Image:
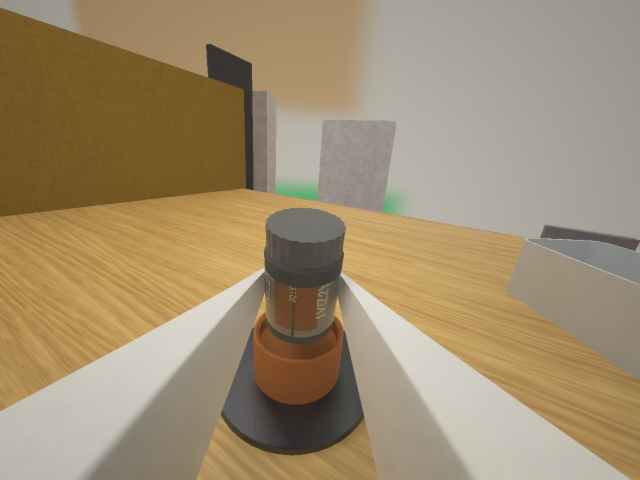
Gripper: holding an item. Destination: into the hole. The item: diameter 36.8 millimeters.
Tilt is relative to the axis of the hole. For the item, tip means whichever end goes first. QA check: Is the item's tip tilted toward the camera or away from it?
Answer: The tip is tilted 10° away from the camera.

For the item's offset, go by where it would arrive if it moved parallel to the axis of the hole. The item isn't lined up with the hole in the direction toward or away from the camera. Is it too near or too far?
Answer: Too near
